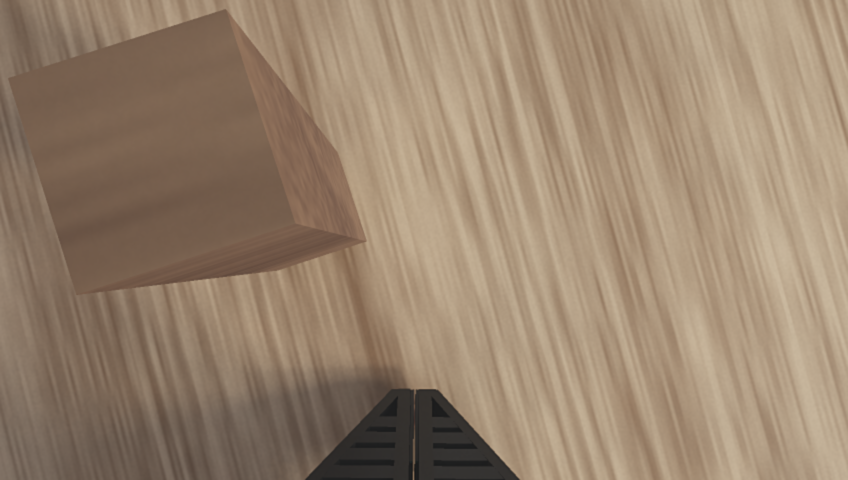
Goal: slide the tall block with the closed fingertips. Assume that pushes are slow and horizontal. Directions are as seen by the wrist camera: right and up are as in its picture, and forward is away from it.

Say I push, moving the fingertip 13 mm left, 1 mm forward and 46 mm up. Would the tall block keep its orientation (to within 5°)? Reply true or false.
false
